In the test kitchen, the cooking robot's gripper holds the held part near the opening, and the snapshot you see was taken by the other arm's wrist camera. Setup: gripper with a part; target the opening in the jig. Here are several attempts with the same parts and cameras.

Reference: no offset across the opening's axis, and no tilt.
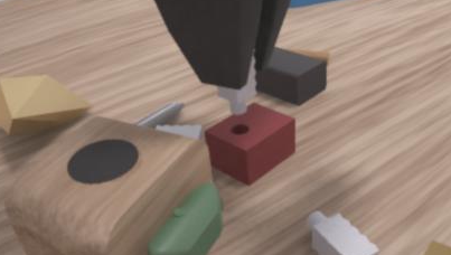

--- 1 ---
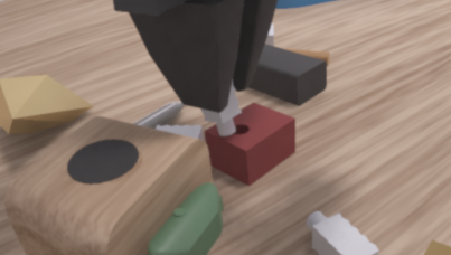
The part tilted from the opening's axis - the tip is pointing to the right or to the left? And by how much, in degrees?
Right, 10°
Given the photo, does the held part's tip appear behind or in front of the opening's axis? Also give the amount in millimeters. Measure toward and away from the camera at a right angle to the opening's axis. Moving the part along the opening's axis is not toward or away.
In front, 3.4 mm
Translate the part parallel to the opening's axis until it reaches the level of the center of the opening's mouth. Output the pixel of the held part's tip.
(227, 134)
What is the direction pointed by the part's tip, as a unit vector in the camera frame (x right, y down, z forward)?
[0.22, 0.91, 0.35]

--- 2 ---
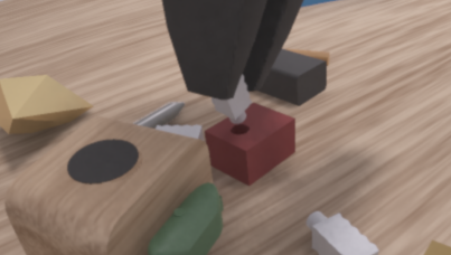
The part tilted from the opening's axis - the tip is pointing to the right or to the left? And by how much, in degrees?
Right, 12°
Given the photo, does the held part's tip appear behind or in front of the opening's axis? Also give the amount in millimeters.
Behind, 4.0 mm
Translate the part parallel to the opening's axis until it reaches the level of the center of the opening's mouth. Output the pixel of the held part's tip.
(238, 124)
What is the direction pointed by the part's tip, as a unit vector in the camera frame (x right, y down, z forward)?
[0.17, 0.68, 0.72]

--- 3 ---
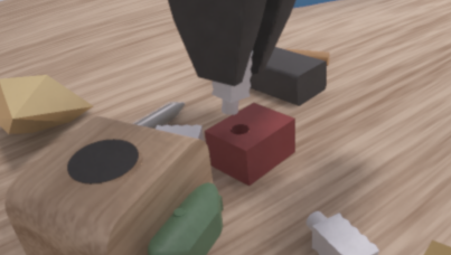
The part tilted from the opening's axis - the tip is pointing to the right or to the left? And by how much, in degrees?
Left, 7°
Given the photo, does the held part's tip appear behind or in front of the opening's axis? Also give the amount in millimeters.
Behind, 3.6 mm
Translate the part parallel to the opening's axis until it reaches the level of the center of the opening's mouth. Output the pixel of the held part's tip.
(231, 125)
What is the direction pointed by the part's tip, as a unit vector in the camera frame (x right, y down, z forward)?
[-0.09, 0.92, 0.39]

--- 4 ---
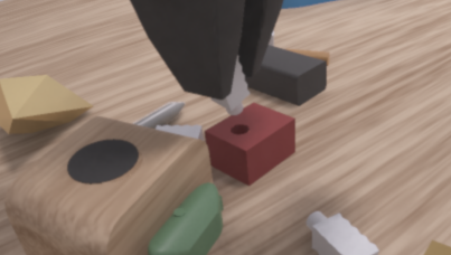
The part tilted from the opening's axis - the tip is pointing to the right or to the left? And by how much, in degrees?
Right, 11°
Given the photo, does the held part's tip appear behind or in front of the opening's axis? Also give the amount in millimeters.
In front, 2.4 mm
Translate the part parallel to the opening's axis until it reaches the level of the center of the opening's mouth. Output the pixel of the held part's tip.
(237, 132)
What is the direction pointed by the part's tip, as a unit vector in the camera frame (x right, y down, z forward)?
[0.15, 0.67, 0.72]

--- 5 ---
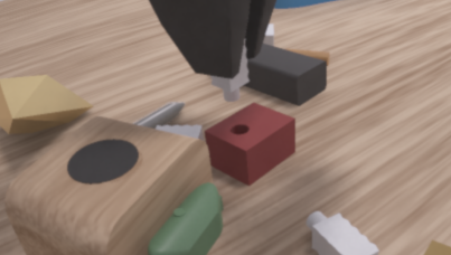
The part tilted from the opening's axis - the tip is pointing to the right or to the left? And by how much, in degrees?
Right, 2°
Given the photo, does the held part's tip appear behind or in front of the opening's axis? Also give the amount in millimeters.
Behind, 8.5 mm
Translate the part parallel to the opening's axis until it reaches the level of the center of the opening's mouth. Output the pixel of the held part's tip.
(233, 120)
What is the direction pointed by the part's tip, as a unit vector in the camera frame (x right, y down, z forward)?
[0.03, 0.85, 0.53]

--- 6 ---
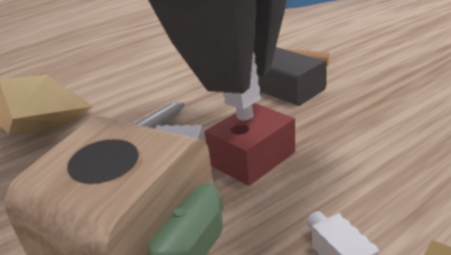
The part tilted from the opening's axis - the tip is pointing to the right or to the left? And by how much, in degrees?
Right, 5°
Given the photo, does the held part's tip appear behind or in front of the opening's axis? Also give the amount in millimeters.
Behind, 6.5 mm
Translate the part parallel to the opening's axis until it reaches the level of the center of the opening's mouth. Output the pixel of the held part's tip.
(245, 121)
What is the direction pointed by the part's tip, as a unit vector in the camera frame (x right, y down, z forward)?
[0.11, 0.90, 0.43]

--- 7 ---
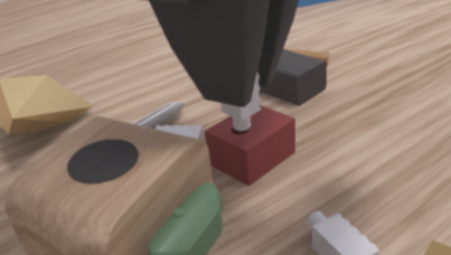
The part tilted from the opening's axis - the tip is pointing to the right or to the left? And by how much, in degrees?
0°
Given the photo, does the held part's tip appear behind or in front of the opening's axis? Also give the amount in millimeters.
In front, 6.1 mm
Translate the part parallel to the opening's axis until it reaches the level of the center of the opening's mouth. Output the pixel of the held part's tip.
(242, 136)
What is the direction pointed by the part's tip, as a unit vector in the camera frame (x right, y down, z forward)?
[0.01, 0.87, 0.49]
